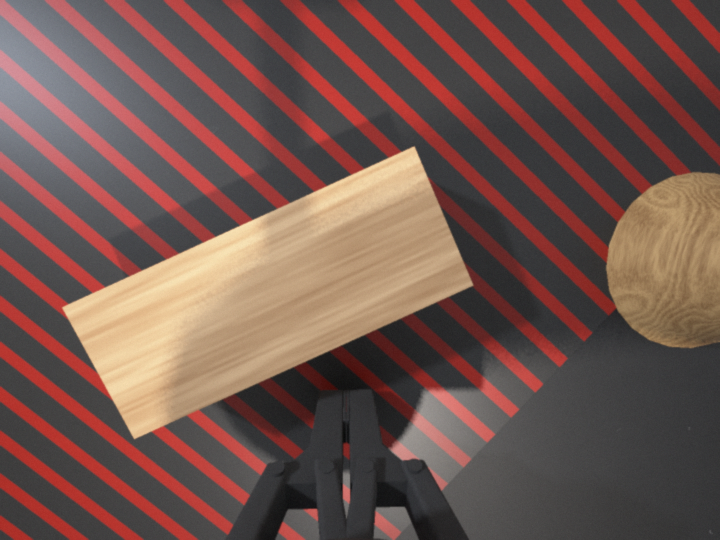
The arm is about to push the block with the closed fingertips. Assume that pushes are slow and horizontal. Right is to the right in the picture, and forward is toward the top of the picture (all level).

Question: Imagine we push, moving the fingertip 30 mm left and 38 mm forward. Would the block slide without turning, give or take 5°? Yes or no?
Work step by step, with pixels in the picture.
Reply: The push goes from (346, 401) to (268, 307).
In the picture, it goes mostly up.
The center of mass is at (280, 287). Projected to the push's height, it's at (286, 282).
The push's line passes left of the center of mass.
Pushing up, left of the center of mass, turns it clockwise.
Answer: No

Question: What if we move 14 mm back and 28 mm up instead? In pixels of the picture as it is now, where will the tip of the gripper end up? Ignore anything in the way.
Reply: (346, 478)

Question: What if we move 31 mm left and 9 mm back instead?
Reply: (267, 423)
